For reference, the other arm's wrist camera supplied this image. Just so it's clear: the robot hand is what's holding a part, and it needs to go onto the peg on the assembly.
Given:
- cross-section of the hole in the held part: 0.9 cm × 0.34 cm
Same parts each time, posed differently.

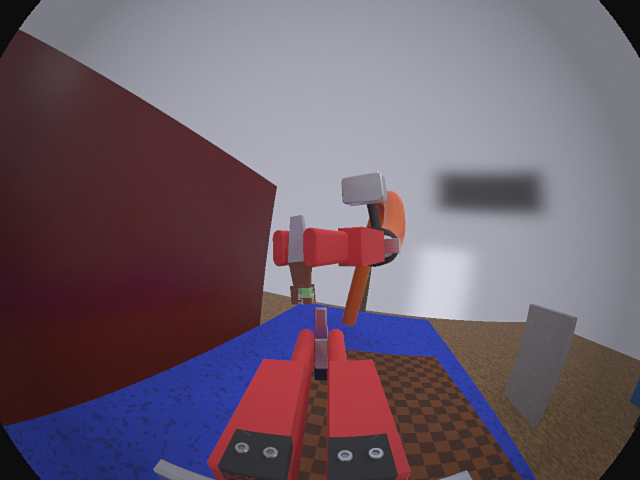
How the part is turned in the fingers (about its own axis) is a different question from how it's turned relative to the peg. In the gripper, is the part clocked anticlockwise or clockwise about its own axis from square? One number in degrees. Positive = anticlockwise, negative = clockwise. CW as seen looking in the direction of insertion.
9
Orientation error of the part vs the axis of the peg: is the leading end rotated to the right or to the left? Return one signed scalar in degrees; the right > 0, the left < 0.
4
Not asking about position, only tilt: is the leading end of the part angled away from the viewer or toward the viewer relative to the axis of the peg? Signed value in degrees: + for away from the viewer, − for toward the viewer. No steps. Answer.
-5
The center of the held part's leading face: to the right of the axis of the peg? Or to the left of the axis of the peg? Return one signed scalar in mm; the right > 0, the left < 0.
-10.6
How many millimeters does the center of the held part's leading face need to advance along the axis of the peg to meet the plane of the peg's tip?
2.8 mm

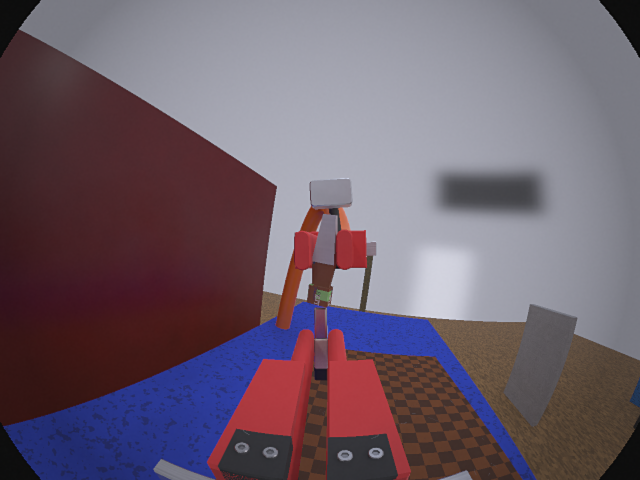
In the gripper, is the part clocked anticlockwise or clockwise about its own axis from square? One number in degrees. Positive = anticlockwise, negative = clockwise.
-14
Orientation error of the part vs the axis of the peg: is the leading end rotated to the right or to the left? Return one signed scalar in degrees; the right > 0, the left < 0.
-8
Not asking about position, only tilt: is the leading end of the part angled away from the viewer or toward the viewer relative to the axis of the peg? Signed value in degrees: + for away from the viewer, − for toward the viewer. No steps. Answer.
7
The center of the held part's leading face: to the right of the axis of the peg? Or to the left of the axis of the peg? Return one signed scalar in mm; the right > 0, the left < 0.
-1.0
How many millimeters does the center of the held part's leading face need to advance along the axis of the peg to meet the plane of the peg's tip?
2.5 mm

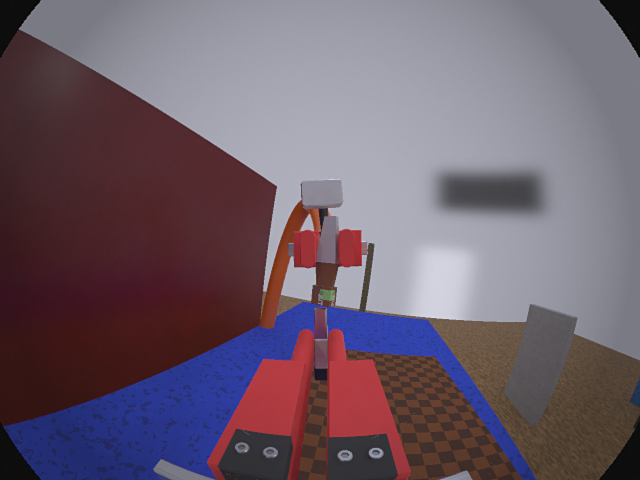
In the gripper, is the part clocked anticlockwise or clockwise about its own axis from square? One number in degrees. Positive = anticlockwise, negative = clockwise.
-29
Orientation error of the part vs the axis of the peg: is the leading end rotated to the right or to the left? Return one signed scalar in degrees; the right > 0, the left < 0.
-7
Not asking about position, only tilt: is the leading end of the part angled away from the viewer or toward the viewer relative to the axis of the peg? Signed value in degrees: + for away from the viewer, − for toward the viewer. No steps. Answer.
-3
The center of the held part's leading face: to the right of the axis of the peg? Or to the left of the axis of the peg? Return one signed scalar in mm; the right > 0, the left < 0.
1.8
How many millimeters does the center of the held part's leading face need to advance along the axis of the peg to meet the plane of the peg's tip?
2.0 mm

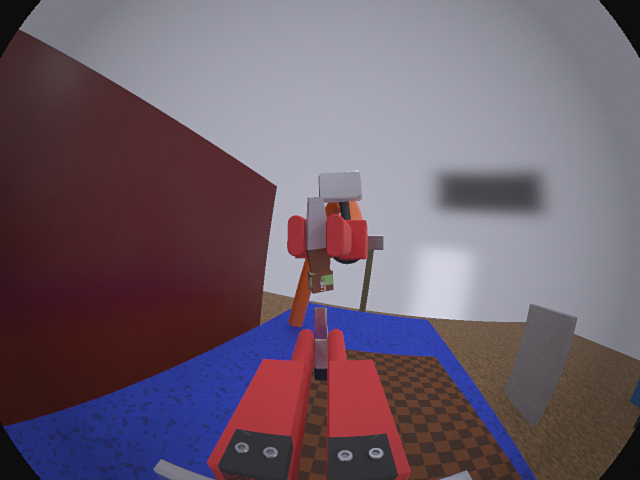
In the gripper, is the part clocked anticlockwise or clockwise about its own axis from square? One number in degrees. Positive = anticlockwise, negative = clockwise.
32
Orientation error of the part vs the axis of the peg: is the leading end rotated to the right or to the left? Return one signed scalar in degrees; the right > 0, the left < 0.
3
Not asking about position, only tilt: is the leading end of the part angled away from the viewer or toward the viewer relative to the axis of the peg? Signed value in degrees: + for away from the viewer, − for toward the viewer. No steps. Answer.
13
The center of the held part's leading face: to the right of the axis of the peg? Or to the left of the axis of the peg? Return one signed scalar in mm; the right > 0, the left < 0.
0.8
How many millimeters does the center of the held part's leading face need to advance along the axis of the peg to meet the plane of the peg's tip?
12.2 mm

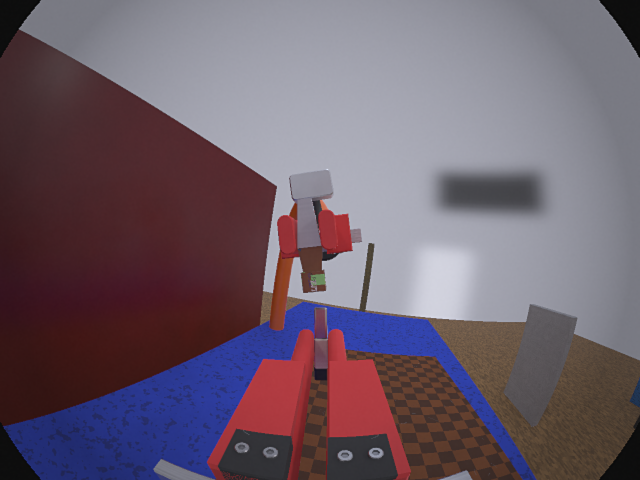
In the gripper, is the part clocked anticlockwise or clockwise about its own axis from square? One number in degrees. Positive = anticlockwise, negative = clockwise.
0
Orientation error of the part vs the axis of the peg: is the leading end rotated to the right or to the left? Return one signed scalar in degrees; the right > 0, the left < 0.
5
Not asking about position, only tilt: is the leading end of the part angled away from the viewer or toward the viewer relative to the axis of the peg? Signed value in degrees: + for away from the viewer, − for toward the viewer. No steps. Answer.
0
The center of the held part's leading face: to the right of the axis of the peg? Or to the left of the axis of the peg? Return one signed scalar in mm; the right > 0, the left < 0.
-3.1
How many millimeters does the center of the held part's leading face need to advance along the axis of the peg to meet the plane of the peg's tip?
12.1 mm
